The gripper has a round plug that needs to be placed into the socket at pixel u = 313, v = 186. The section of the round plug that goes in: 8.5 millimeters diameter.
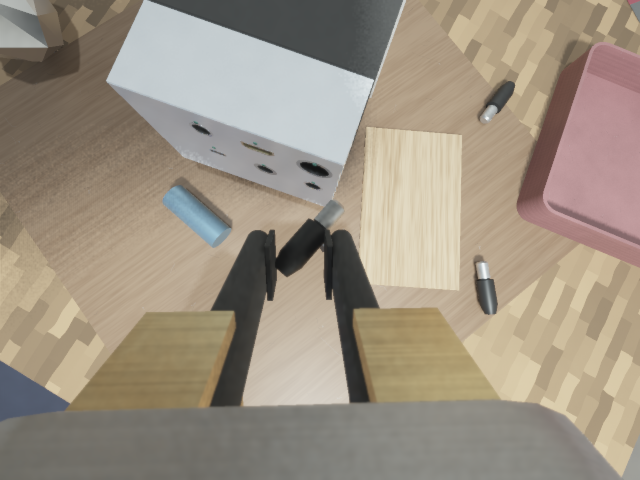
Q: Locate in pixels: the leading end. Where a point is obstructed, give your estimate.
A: [339, 204]

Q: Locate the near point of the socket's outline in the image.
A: [313, 183]

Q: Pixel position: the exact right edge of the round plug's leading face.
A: [344, 208]

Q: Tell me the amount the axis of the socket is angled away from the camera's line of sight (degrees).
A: 74°

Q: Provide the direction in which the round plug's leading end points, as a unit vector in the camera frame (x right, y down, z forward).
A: [0.65, -0.75, 0.12]

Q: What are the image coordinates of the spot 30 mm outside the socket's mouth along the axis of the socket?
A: [294, 236]

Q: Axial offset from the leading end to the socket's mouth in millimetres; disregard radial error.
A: 13.3 mm

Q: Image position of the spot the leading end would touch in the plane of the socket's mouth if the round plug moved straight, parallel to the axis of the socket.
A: [348, 177]

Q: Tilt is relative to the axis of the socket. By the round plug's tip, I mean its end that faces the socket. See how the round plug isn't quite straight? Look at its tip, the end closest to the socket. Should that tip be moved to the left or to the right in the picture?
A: Left

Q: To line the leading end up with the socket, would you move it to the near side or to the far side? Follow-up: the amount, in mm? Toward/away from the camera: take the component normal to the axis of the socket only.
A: Far side, 34.3 mm

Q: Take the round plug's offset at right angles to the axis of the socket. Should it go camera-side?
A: No.

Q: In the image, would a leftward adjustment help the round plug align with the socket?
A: Yes

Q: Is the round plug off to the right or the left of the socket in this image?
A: The right
